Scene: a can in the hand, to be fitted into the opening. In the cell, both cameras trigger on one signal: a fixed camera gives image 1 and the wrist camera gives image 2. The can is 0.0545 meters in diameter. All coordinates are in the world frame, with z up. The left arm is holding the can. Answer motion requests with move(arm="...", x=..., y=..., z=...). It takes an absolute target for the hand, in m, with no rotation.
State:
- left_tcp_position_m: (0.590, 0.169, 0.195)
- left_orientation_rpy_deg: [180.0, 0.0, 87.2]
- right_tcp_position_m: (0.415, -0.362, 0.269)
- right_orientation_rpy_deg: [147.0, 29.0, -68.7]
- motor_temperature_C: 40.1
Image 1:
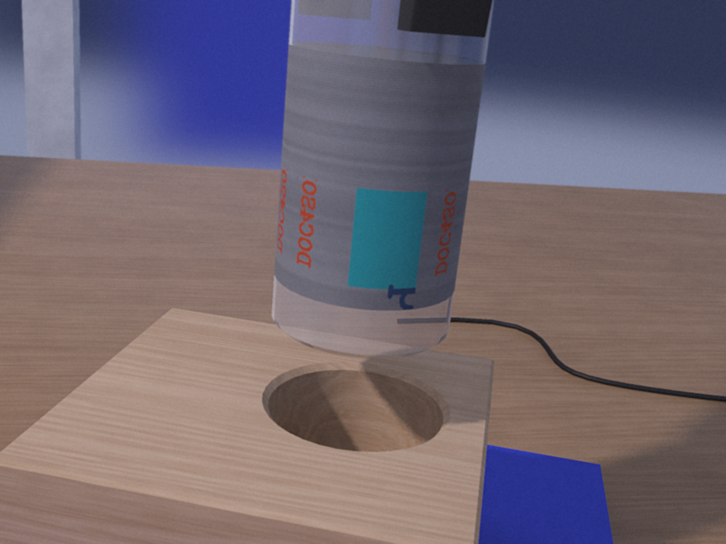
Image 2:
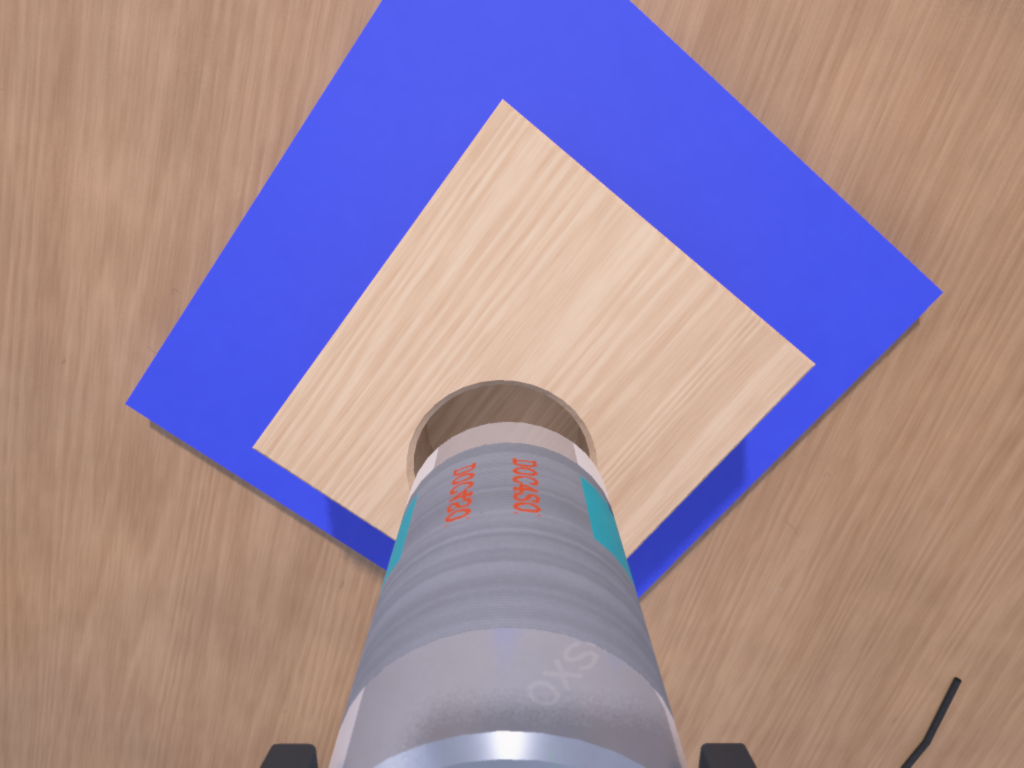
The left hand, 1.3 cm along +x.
move(arm="left", x=0.603, y=0.169, z=0.195)

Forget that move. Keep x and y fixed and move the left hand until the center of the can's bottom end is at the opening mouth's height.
move(arm="left", x=0.590, y=0.169, z=0.169)
